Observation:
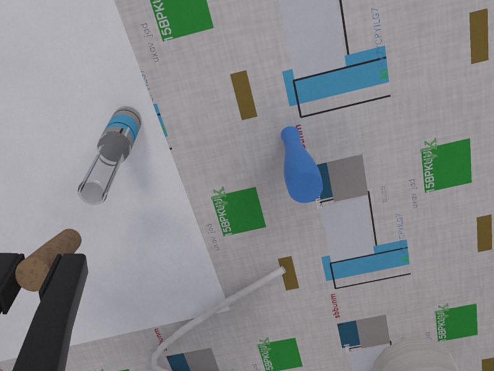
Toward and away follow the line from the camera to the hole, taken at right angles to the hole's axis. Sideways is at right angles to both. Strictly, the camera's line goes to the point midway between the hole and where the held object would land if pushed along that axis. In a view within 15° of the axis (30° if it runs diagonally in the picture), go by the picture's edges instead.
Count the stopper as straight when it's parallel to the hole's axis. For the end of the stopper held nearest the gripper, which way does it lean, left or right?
left
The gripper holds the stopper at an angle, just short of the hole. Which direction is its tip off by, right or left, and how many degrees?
Right, 8 degrees
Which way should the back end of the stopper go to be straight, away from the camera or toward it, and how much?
Away from the camera, 16 degrees.
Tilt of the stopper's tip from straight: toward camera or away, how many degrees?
Away, 16°
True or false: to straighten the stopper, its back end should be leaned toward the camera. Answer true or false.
false
